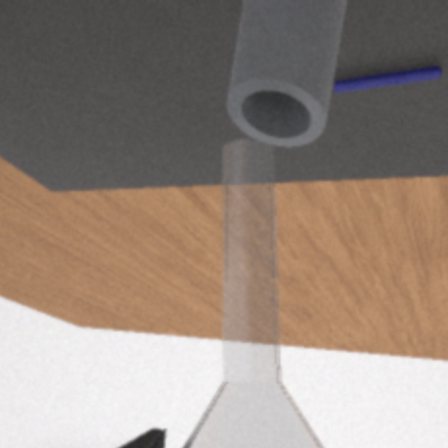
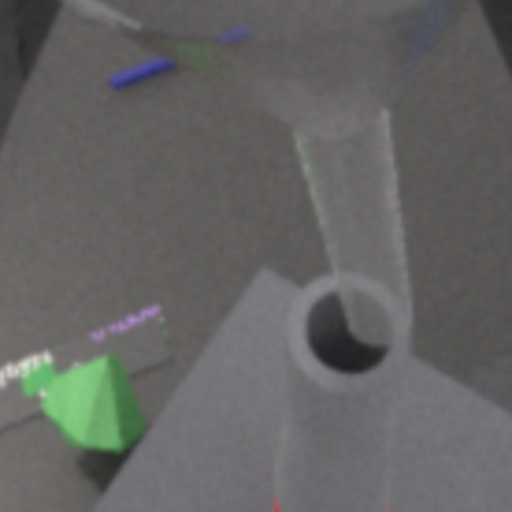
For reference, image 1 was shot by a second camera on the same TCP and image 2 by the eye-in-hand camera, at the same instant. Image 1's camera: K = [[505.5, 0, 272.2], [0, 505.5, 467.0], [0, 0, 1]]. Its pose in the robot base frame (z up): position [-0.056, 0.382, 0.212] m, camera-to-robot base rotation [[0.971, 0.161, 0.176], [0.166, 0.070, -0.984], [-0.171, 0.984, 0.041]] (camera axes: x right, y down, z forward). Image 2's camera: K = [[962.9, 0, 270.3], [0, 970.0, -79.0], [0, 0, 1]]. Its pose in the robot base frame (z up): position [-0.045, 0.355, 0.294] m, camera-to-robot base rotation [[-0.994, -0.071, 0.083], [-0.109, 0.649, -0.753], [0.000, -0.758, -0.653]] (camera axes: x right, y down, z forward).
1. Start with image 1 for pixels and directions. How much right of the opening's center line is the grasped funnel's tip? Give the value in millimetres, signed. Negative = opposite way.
-4
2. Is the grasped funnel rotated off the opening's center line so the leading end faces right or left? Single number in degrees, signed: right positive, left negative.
-11
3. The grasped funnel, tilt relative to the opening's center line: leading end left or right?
Left
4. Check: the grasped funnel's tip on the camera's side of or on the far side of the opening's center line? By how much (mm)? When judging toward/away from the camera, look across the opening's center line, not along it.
2 mm to the camera's side
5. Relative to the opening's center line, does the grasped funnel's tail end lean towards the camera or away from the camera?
Away
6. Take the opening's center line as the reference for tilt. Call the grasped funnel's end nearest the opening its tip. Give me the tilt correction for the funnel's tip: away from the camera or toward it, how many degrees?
Away from the camera, 8°
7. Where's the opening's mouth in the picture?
(276, 115)
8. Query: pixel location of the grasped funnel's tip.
(248, 150)
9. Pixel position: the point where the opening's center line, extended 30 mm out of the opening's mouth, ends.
(250, 271)
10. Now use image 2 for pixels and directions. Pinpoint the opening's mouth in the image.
(348, 330)
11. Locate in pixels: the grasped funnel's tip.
(379, 316)
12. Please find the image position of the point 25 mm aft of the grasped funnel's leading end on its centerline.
(356, 200)
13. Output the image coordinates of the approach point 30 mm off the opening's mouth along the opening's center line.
(360, 222)
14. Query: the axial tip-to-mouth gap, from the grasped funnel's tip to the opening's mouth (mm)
9
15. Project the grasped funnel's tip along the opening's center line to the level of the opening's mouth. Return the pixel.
(375, 344)
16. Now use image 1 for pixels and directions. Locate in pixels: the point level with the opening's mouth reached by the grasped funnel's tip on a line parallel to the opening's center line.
(256, 103)
